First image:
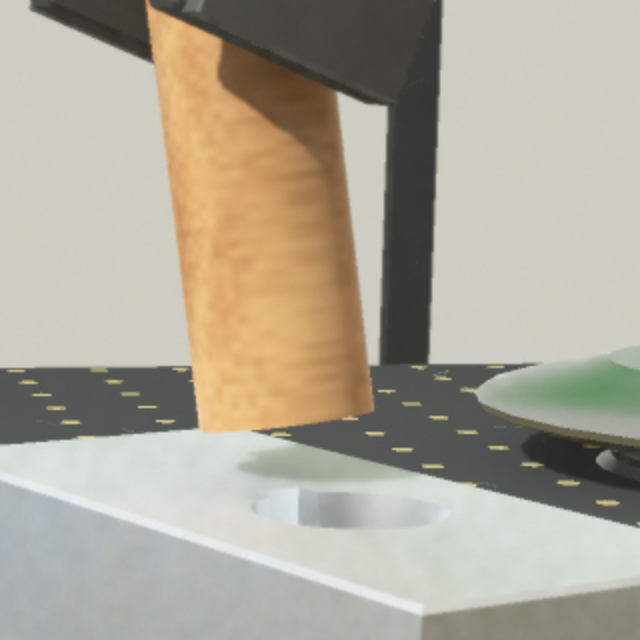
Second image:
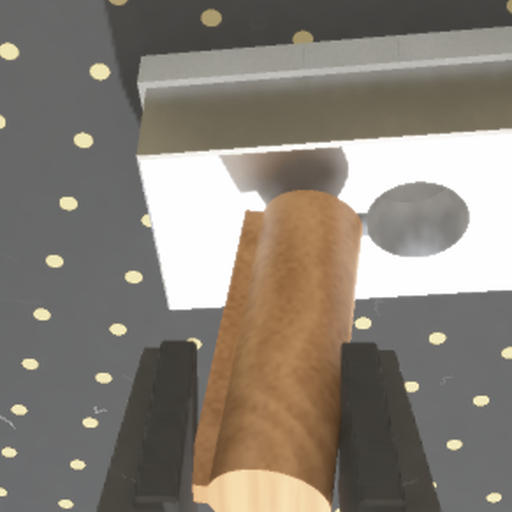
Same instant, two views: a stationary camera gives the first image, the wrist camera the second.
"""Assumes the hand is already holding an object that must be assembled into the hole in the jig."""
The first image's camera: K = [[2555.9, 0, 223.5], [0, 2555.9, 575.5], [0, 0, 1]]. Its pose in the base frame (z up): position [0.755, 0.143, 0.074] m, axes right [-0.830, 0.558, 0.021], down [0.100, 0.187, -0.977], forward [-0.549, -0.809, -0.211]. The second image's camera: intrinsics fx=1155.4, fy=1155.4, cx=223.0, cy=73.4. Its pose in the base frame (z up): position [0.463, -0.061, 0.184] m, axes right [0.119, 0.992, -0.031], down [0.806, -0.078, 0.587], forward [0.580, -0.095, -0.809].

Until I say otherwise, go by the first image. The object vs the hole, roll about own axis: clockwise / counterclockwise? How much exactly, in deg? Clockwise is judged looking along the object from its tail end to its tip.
6° clockwise
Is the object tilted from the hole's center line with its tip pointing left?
no
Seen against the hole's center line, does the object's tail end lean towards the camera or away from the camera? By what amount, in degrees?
5° away
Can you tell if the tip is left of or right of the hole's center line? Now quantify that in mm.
6.4 mm left
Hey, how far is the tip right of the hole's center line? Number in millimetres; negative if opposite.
-6.4
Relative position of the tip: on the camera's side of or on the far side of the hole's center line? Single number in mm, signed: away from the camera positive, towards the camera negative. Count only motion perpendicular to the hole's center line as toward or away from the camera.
18.7
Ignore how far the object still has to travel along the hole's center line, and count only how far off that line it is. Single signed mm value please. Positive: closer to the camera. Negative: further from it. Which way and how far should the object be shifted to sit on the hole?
18.7
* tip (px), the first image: (286, 420)
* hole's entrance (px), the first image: (349, 510)
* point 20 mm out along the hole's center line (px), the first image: (356, 300)
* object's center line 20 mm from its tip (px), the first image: (263, 223)
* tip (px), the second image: (311, 225)
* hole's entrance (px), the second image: (417, 220)
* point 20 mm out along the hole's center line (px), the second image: (429, 303)
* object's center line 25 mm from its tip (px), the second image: (293, 341)
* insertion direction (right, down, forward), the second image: [0.03, -0.59, 0.81]
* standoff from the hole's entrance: 5.6 mm
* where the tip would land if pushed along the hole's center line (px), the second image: (310, 203)
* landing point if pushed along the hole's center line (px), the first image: (285, 474)
